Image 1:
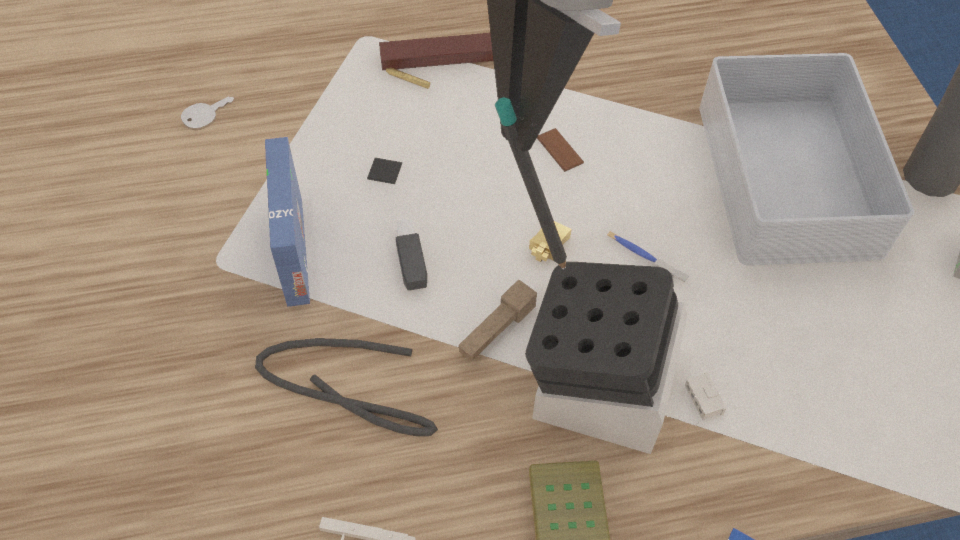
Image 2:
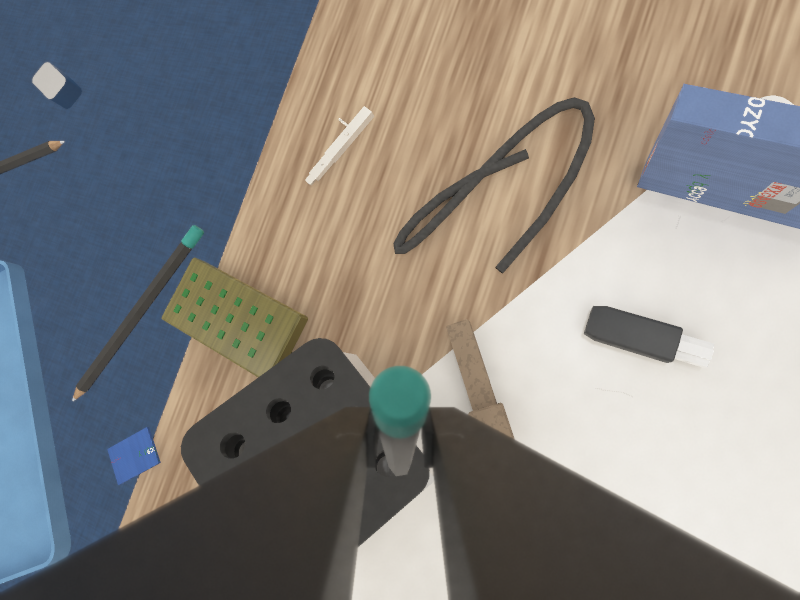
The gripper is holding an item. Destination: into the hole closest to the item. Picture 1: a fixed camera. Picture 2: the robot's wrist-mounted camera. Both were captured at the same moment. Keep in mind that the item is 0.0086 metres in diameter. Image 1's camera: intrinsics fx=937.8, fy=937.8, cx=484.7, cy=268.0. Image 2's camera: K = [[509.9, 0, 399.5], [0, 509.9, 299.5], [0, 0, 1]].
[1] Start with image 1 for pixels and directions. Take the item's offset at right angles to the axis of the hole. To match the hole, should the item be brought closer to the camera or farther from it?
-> Closer
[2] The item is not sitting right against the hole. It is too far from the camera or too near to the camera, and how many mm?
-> Too far from the camera, by 5.7 mm.
